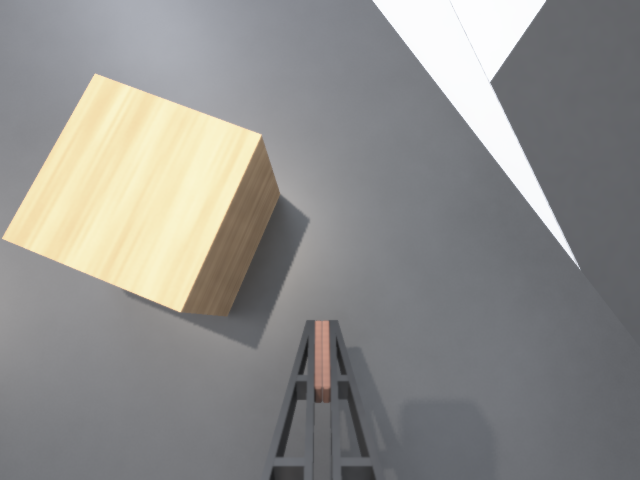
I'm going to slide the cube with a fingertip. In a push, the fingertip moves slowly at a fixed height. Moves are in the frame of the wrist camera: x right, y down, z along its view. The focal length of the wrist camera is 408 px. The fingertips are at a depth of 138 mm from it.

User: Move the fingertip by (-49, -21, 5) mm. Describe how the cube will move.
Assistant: It slides, and turns clockwise by about 15° (seen from above).
